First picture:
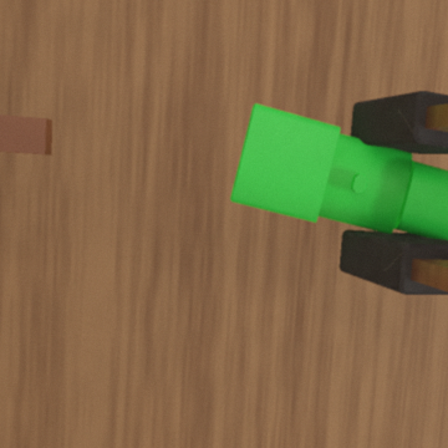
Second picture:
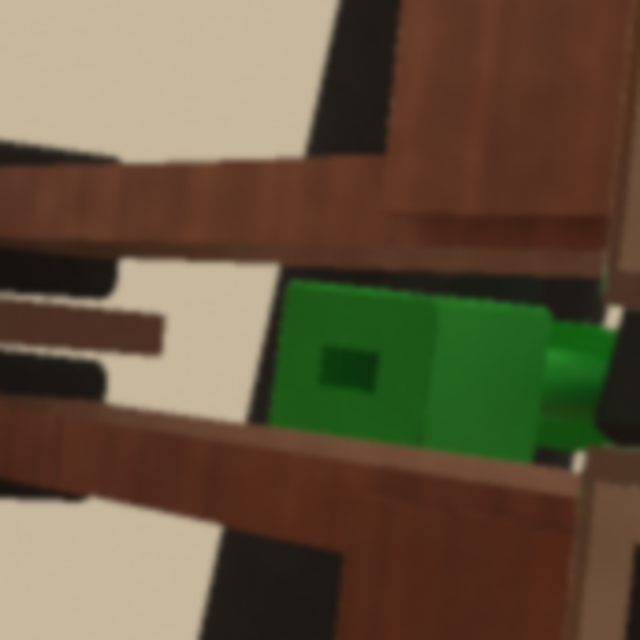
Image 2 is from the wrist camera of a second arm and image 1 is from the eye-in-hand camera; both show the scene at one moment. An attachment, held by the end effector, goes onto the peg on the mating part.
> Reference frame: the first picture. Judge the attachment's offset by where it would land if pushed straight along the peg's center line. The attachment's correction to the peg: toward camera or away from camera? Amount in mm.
Toward camera, 1.4 mm.
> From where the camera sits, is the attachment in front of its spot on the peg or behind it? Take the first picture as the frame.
behind
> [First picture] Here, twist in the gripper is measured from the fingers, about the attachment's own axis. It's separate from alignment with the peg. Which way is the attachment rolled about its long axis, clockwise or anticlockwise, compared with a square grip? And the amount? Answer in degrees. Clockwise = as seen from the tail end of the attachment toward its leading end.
2° anticlockwise
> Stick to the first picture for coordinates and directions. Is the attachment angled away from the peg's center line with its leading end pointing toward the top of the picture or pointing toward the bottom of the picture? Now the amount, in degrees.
11° up
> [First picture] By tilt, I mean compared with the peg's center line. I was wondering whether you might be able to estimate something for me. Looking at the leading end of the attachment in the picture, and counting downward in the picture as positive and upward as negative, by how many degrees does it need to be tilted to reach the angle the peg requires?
+11°
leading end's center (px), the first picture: x=243, y=152
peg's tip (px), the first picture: x=48, y=137
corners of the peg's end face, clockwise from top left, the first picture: x=45, y=118, x=52, y=120, x=51, y=155, x=45, y=154
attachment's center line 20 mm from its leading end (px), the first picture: x=361, y=183
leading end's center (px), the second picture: x=348, y=369
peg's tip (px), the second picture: x=132, y=333
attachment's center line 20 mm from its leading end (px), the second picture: x=509, y=381
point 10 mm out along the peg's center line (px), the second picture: x=214, y=340
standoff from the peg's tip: 28.8 mm
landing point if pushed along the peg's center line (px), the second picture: x=130, y=352
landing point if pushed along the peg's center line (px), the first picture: x=51, y=138
